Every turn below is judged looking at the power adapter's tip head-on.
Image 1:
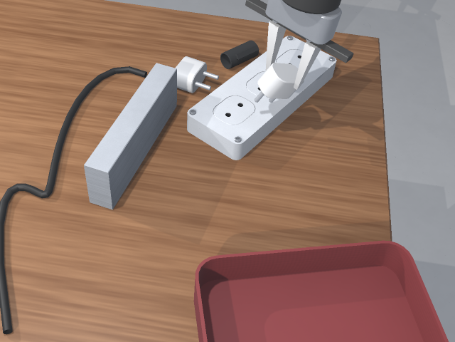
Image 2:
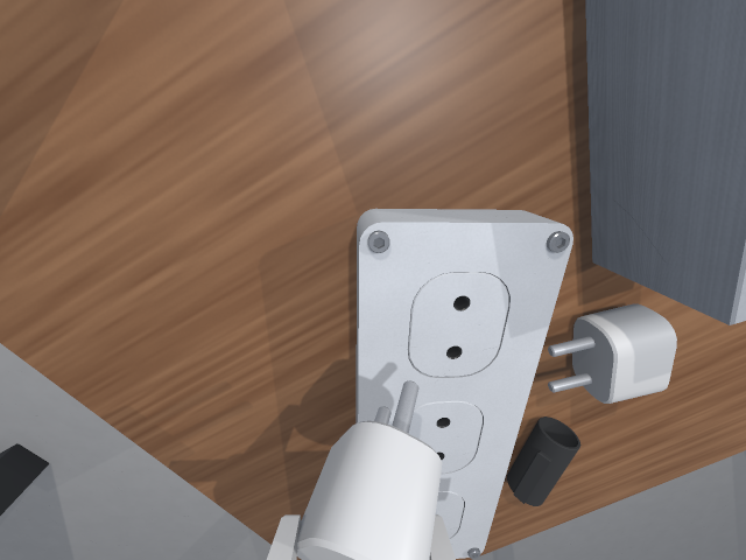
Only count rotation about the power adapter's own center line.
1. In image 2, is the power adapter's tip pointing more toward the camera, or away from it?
Away

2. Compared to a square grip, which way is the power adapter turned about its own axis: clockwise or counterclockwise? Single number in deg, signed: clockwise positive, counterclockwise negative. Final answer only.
-20.4
